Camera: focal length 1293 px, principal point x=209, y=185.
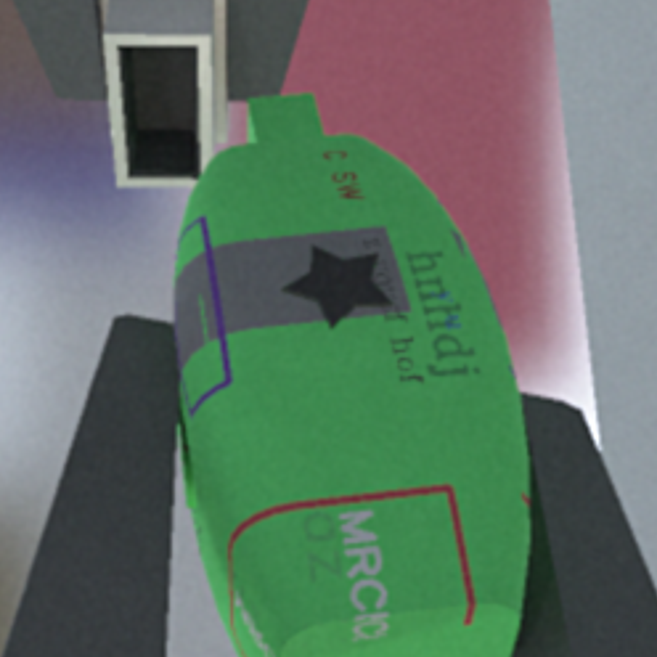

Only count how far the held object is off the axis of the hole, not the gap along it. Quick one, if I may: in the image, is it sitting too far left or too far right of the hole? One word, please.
right
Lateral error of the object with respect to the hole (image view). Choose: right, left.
Right
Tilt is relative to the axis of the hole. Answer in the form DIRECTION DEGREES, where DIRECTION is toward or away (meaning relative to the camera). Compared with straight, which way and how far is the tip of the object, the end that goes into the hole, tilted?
away 2
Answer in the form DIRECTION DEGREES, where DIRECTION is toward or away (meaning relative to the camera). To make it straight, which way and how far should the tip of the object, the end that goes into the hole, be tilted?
toward 2
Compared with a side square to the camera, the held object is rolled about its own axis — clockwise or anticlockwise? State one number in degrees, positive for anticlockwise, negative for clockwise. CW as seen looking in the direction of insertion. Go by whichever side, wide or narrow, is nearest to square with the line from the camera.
-10
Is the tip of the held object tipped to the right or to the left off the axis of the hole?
Left
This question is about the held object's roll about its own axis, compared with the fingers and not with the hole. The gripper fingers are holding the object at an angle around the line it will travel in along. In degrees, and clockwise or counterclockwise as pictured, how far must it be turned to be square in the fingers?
17 degrees, clockwise
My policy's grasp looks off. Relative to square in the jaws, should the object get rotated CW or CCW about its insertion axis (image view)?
CW
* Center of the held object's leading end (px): x=278, y=157
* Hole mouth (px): x=161, y=115
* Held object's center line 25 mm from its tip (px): x=318, y=334
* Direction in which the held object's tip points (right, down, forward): [-0.11, -0.69, 0.72]
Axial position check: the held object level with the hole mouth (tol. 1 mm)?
No
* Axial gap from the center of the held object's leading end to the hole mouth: 0.006 m
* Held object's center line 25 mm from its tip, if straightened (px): x=279, y=340
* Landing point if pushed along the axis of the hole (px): x=278, y=118
